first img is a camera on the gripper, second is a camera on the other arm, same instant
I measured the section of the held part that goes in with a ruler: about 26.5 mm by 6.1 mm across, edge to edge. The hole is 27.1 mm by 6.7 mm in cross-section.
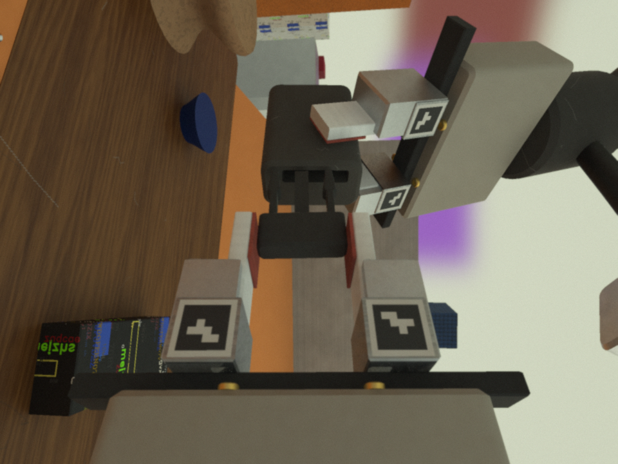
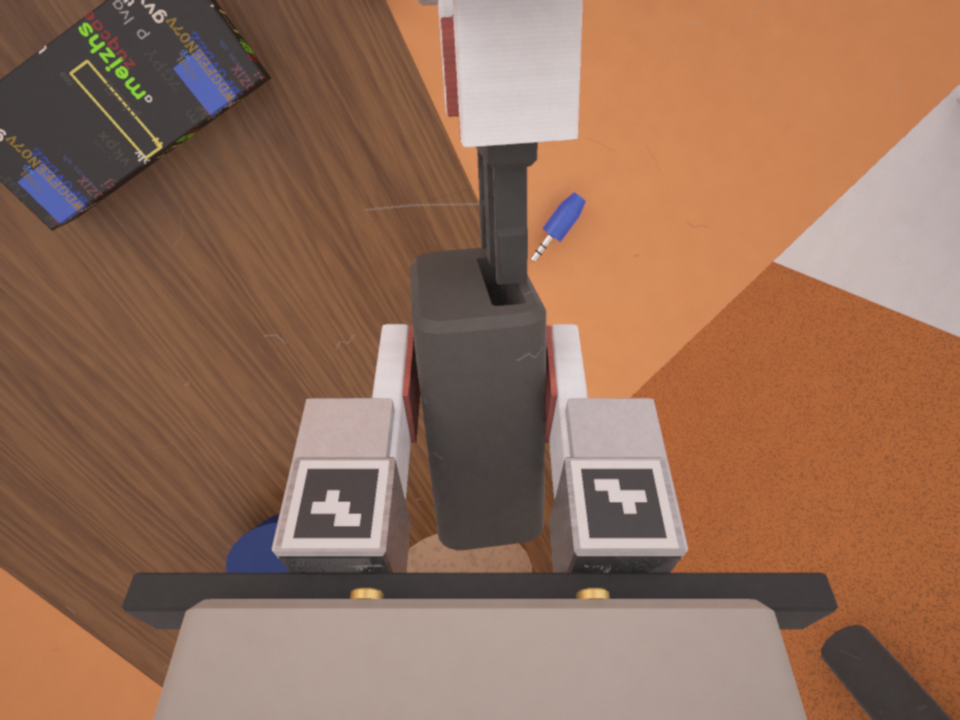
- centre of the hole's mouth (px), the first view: (315, 176)
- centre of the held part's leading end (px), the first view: (301, 175)
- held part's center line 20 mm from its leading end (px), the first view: (302, 212)
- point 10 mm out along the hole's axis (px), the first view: (315, 193)
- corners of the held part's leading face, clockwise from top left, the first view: (271, 170), (331, 169), (331, 180), (272, 182)
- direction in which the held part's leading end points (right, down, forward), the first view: [-0.02, -0.78, 0.63]
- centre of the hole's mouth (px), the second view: (499, 278)
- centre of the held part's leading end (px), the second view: (502, 262)
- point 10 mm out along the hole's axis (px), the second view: (497, 232)
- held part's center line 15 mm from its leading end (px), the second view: (500, 192)
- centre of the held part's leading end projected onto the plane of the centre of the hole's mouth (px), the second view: (502, 268)
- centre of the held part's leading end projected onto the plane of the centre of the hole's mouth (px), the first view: (301, 173)
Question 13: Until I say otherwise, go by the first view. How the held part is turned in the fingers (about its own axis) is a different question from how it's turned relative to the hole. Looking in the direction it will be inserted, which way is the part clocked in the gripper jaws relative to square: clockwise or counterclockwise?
Counterclockwise
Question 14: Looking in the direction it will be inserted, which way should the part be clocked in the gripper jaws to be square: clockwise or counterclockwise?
Clockwise
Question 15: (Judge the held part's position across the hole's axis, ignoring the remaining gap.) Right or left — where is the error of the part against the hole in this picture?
Left
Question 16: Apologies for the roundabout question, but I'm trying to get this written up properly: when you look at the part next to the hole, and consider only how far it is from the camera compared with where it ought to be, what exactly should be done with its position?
Move it farther from the camera
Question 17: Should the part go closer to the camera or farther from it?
Farther
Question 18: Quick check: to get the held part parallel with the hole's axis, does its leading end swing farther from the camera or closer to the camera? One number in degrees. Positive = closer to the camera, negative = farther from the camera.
0
